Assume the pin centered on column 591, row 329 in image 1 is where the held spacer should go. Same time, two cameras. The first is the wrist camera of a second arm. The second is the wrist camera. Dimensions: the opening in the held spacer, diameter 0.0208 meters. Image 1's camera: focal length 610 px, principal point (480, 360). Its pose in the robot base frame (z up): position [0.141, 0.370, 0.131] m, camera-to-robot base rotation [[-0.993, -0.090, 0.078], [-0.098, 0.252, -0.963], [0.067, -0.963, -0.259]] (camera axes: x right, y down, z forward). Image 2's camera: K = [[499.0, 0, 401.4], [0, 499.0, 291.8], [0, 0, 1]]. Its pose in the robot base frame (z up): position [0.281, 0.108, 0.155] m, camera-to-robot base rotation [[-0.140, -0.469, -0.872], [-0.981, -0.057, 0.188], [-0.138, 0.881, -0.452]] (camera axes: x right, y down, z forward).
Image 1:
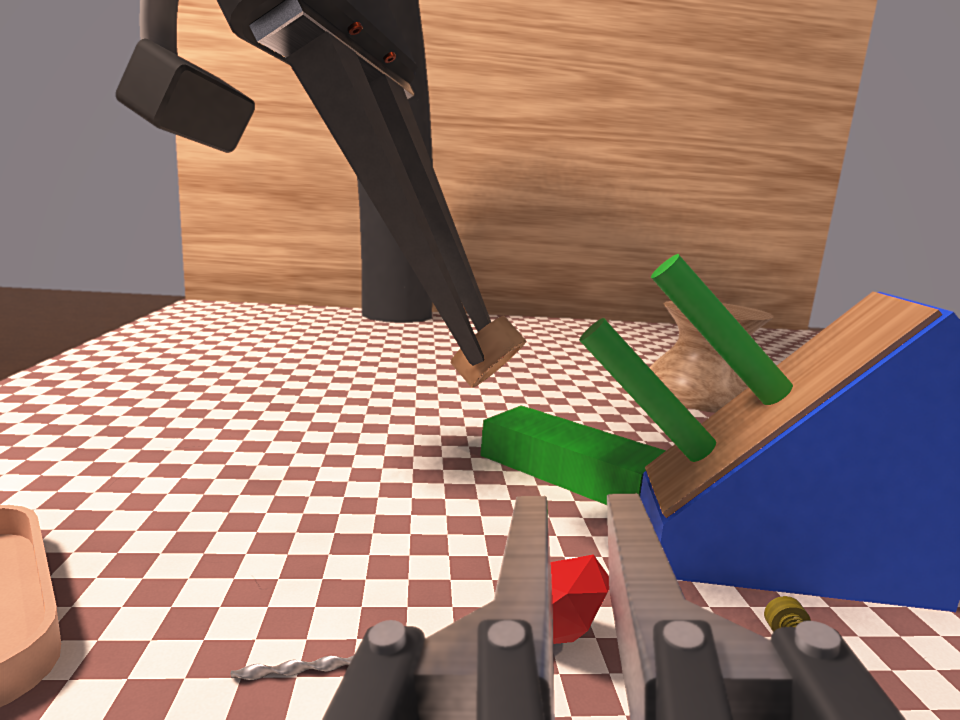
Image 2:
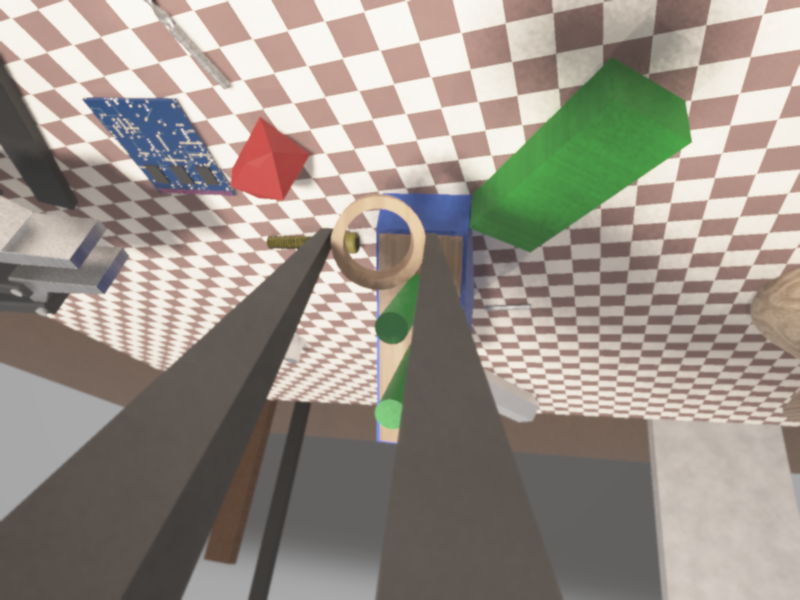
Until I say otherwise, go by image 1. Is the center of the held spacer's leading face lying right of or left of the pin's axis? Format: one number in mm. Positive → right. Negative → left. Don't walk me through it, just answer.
-34
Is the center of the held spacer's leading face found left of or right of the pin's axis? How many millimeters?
34 mm left
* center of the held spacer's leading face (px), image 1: (499, 364)
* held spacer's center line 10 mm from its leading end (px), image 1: (482, 345)
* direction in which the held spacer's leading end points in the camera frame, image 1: [0.65, 0.75, -0.13]
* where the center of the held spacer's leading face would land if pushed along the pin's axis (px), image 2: (387, 232)
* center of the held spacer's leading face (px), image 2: (378, 238)
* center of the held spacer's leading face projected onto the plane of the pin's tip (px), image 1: (523, 389)
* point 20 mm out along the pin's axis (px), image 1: (555, 290)
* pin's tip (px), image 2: (391, 328)
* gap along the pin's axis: 13 mm
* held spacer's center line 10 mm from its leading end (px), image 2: (378, 243)
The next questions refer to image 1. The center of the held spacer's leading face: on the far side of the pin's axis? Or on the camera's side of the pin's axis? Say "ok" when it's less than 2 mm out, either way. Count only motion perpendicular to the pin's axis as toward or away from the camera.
far side
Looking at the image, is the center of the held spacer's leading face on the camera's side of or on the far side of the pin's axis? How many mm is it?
4 mm to the far side
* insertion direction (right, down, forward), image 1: [0.69, 0.72, 0.12]
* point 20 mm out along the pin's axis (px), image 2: (377, 348)
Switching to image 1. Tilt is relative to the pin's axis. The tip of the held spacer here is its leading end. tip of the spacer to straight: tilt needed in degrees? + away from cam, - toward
+14°
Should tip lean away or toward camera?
away
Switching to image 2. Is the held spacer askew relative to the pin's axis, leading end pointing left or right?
left
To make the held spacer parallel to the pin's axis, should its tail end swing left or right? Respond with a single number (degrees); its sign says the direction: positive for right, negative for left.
-14
